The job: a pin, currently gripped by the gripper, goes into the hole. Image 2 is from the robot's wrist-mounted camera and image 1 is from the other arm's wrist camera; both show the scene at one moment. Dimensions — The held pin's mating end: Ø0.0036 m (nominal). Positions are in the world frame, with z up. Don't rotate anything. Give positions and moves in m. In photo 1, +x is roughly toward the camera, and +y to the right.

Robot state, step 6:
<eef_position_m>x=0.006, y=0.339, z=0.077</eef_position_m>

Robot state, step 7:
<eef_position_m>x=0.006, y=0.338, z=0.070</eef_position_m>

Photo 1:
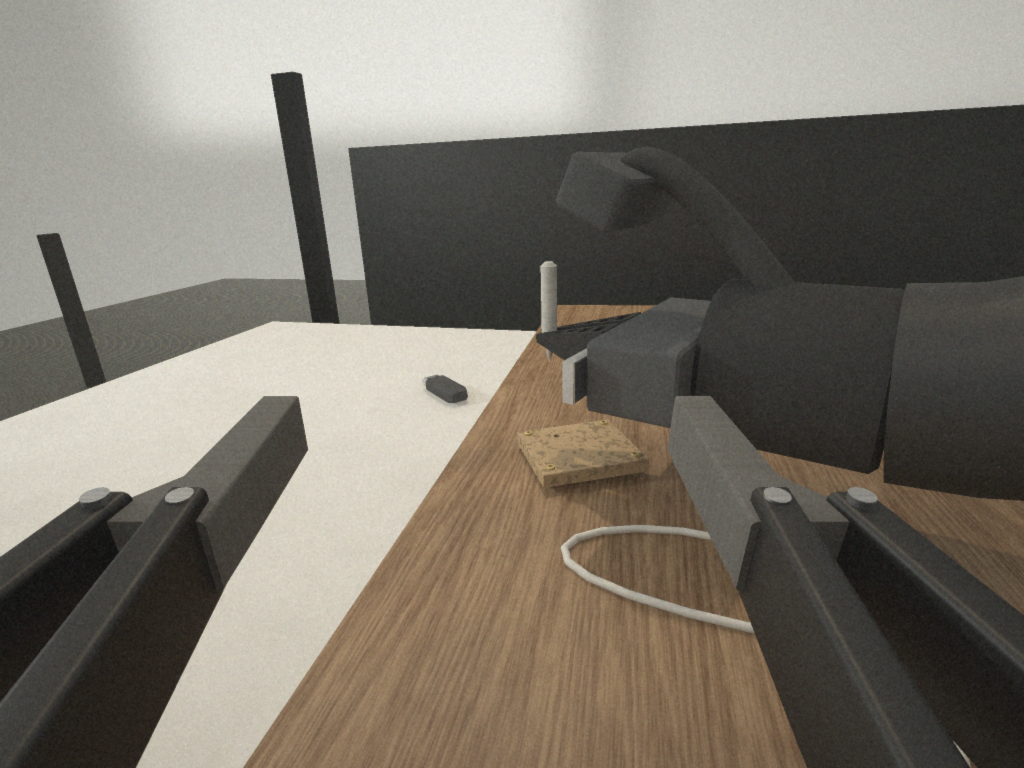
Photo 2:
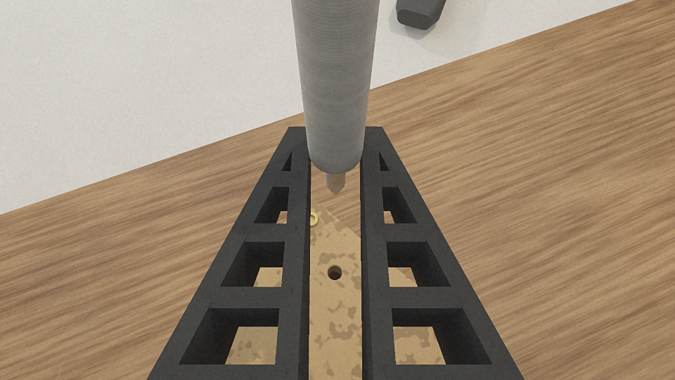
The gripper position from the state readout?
x=0.006, y=0.338, z=0.070
